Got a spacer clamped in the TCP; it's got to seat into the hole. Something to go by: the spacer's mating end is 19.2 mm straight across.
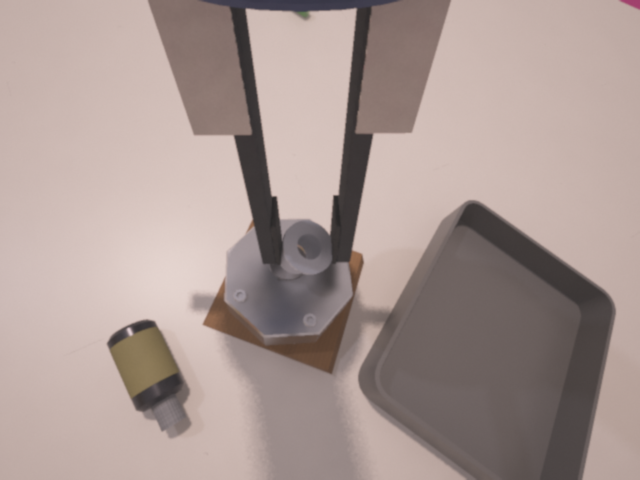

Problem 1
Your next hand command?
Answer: Swing the spacer's rear end 20 degrees left and 7 degrees away from the camera, pivoting on its leading end. Shift the spacer 3.0 mm left. Then slide it straight in.

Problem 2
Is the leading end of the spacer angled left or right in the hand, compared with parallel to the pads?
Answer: left
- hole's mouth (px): (288, 260)
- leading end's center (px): (294, 255)
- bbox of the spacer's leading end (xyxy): [277, 237, 311, 273]
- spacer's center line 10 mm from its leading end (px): (302, 250)
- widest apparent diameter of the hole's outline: 38 px
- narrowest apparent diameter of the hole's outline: 35 px
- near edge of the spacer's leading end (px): (292, 273)
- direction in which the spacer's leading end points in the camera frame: [-0.43, 0.26, 0.86]
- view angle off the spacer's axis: 26 degrees
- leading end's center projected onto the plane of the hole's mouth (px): (294, 260)
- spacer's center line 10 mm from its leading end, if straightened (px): (295, 247)
